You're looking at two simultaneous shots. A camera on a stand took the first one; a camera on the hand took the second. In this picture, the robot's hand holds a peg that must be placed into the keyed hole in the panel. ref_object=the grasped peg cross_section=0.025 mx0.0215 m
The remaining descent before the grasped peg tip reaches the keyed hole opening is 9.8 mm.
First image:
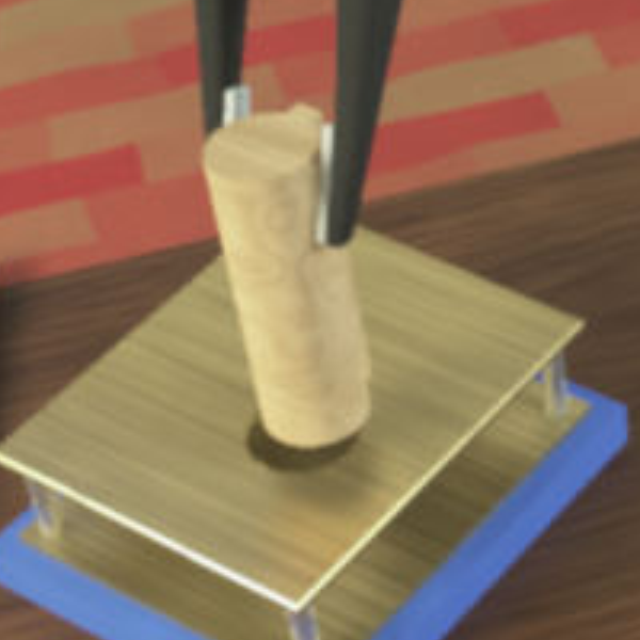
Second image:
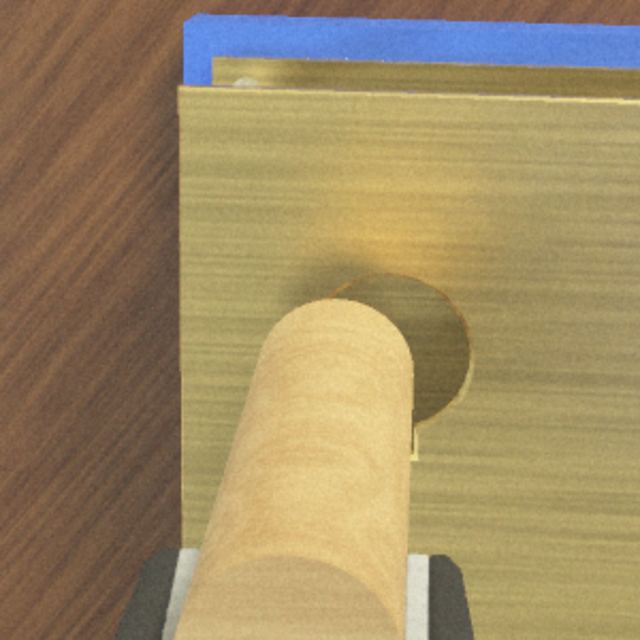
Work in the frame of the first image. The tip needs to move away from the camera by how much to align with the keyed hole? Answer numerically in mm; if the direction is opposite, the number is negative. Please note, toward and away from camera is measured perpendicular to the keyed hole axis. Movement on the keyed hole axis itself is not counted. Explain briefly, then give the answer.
The first image: tip at (317, 410), keyed hole at (302, 429)
The second image: tip at (335, 372), keyed hole at (388, 356)
Let g be the gap along the axis, d the offset away from the first image's camera, and s the offset to the right in the first image
s ≈ 3.6 mm
In the first image it looks 3.2 mm out along the axis: 0.73 g + 0.68 d = 3.2
In the second image it looks -6.7 mm across the axis (right is positive): 0.84 d - 0.55 s = -6.7
Solving: g = 9.6 mm, d = -5.6 mm
Answer: 5.6
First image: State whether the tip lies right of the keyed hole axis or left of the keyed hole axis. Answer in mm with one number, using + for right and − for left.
3.6
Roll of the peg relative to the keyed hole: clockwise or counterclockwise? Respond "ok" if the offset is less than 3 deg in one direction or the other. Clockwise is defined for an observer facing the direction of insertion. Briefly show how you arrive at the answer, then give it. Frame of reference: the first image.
Across its tip, its midline runs from (277, 446) to (356, 375)
Matched to the keyed hole, that would run from (277, 446) to (356, 375)
So it's rolled about 0°
Answer: ok
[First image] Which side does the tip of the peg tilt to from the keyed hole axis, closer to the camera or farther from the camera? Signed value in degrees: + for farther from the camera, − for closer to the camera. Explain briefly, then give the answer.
Tip at (317, 410)
50 mm back along its center line: (274, 210)
If it were straight, that would be at (278, 218)
The difference has a component of 8.2 px farther from the camera
At about 3.34 px/mm, that's 8.2 / 3.34 = 2.5 mm
Its rear end leans asin(2.5 / 50) = 3° that way, so its tip points closer to the camera
Answer: -3
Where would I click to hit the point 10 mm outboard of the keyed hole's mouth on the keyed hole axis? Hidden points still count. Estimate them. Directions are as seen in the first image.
(295, 394)
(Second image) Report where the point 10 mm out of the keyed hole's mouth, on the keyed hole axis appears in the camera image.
(383, 383)
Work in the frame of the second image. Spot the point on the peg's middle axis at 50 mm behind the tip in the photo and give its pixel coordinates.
(302, 573)
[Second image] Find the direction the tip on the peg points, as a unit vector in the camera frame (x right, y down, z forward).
[0.01, -0.19, 0.98]
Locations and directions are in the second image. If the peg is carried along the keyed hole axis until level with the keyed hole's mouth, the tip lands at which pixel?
(343, 346)
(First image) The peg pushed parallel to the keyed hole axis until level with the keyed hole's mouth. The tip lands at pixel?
(324, 444)
